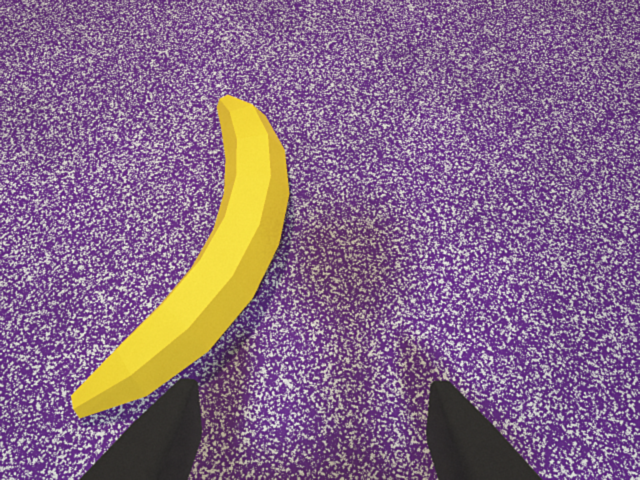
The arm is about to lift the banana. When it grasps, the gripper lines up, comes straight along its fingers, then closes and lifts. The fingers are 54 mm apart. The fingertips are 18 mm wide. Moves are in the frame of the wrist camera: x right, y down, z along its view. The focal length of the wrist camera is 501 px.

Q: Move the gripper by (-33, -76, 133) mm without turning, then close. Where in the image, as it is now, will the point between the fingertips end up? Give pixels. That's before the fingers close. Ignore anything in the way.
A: (251, 168)

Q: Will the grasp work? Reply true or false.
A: true

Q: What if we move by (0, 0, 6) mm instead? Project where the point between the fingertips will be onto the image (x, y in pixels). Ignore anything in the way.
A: (314, 399)
